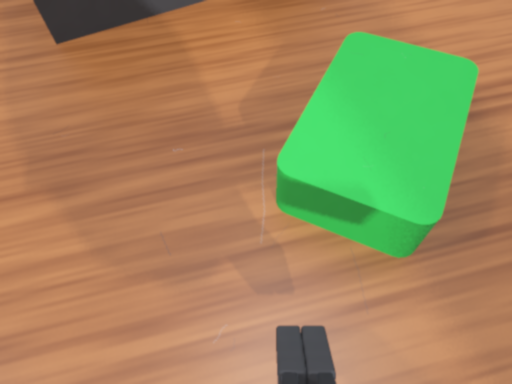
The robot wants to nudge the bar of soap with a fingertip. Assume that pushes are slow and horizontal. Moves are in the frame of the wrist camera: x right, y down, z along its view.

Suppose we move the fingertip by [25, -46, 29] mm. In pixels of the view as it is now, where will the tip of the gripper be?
[357, 184]

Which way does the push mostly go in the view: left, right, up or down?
up

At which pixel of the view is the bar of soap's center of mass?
[377, 133]

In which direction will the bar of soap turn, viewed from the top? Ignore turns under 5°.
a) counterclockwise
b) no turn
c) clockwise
b
